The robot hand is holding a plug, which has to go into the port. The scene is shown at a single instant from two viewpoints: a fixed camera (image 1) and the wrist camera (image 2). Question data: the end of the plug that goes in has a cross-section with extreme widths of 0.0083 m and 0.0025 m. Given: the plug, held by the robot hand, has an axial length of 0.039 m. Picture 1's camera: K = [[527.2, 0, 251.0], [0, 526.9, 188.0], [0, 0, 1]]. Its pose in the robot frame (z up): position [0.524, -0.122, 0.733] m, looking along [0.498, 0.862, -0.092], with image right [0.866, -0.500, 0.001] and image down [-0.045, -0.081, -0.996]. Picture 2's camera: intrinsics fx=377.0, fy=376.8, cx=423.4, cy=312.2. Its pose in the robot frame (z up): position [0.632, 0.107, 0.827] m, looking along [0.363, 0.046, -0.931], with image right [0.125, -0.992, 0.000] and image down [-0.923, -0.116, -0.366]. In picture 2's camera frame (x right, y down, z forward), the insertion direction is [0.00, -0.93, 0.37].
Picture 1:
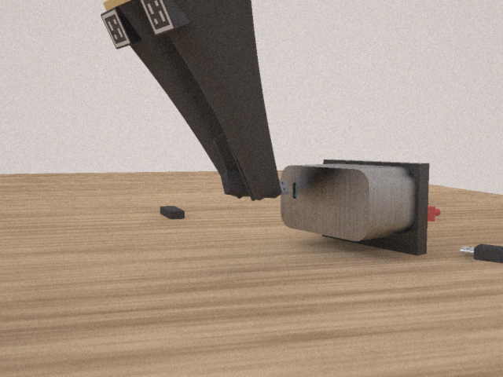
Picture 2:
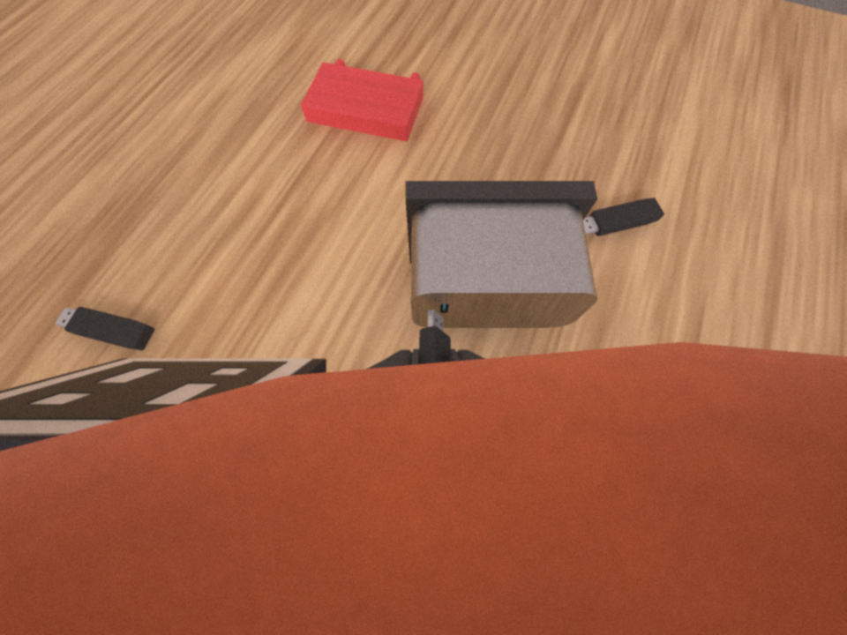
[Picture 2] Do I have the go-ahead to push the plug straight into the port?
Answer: Not yet. Tilt the plug's back end 6° away from the camera, pivoting on its tip. Turn it 31° clockwise, as seen from its back end. Move the plug 3.0 mm right and 1.7 mm away from the camera. Then push it straight in.
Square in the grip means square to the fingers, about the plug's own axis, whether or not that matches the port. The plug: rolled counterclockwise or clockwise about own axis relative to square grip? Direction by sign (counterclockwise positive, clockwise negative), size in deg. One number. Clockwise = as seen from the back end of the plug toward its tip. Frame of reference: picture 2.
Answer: 31
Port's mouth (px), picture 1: (294, 190)
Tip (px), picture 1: (286, 187)
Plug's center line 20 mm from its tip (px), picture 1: (256, 185)
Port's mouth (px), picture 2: (444, 308)
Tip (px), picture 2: (435, 314)
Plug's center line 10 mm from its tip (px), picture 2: (435, 341)
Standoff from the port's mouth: 2.8 mm
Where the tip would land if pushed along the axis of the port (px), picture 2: (435, 306)
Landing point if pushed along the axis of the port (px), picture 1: (290, 187)
